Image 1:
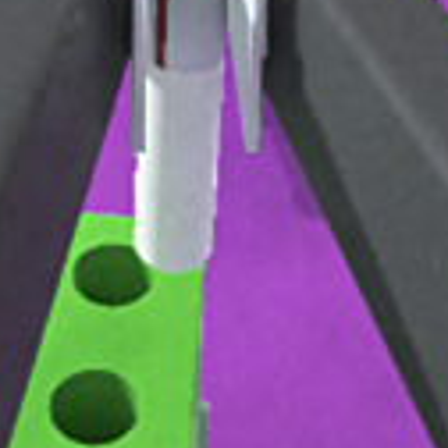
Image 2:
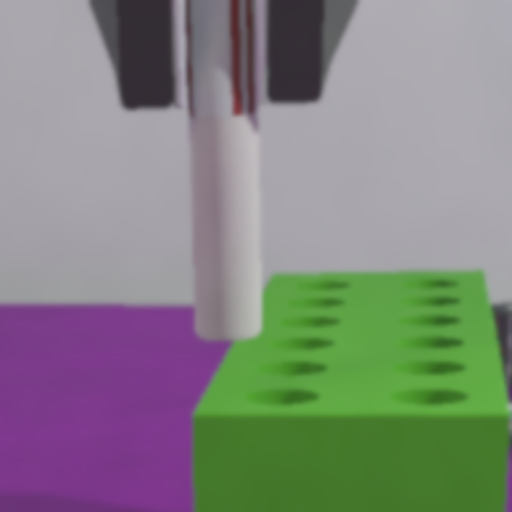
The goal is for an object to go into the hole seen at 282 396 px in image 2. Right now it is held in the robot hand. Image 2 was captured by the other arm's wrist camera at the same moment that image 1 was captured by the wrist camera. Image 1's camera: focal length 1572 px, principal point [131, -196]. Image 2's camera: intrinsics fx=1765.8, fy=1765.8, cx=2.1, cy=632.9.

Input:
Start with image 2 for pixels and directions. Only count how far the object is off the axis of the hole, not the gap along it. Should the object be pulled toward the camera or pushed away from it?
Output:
pulled
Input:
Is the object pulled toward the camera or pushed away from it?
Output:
pushed
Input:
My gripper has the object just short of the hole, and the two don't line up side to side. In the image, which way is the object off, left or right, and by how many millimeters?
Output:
Left, 8.1 mm
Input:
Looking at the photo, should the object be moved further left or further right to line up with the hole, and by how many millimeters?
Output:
Further right, 8.1 mm
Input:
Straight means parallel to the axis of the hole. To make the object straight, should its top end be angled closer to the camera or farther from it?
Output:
It should be angled farther from the camera.
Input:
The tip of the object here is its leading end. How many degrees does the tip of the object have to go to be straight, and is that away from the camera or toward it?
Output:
2°, toward the camera
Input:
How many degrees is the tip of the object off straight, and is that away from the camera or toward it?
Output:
2°, away from the camera
